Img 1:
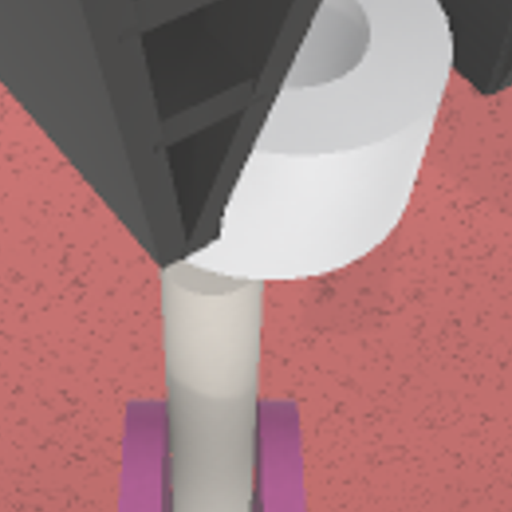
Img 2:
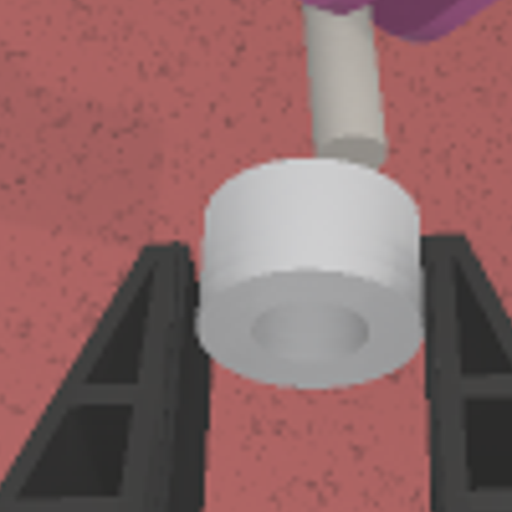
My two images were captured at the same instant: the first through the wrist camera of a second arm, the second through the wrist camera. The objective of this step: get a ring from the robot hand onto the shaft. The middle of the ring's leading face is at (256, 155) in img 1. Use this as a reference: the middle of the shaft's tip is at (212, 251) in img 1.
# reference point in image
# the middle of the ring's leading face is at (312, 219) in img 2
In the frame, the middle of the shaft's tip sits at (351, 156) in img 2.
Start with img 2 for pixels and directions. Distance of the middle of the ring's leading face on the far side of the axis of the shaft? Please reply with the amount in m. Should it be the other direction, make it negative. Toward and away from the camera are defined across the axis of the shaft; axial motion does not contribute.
+0.0008
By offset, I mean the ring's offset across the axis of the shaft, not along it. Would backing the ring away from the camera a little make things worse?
Yes
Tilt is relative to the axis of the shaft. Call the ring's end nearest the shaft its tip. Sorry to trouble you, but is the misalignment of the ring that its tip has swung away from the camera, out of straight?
Yes
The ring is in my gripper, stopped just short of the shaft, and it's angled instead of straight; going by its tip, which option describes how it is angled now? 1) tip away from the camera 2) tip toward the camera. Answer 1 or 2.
1
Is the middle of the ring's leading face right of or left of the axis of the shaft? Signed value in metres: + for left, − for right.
+0.0036
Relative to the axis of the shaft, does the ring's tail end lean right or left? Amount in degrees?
left, 4°
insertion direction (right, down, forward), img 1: [-0.02, 0.48, 0.88]
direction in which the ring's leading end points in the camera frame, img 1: [-0.10, 0.48, 0.87]
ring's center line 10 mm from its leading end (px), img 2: (310, 329)
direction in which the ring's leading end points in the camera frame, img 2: [0.02, -0.71, 0.70]
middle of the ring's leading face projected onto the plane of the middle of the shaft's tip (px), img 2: (308, 166)
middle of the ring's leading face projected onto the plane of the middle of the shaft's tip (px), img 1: (254, 212)
